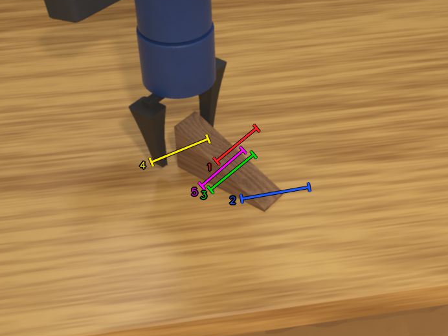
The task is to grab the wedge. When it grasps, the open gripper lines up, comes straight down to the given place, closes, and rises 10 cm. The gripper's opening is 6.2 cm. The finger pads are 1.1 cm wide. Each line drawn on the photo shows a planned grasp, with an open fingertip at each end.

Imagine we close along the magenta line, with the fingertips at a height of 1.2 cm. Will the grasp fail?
No
